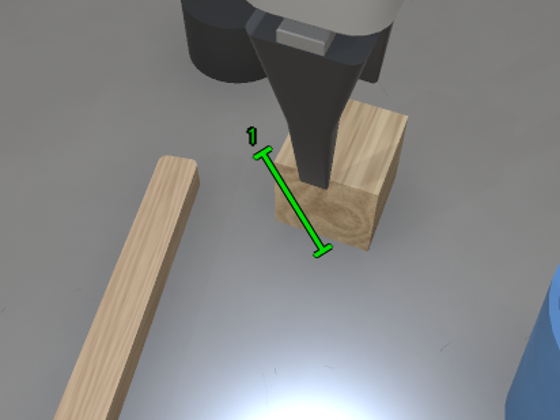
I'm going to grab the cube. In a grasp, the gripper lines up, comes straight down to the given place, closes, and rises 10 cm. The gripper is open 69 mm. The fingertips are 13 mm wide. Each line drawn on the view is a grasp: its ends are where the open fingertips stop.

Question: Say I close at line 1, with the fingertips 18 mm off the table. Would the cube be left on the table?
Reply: Yes
